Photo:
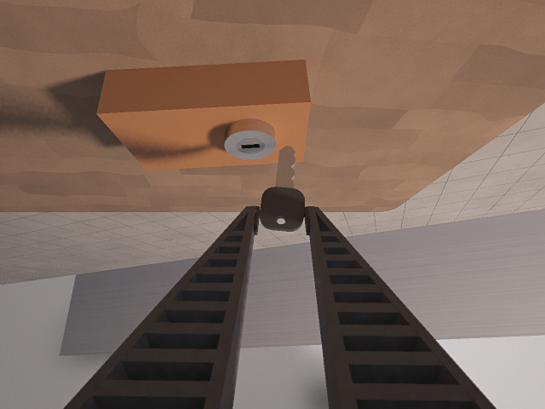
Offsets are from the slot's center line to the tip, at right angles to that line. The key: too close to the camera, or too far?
Too close

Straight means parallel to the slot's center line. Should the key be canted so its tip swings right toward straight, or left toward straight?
Left

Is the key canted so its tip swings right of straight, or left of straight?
Right

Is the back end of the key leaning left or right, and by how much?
Left, 9.0°

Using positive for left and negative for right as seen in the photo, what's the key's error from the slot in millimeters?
-18.9 mm
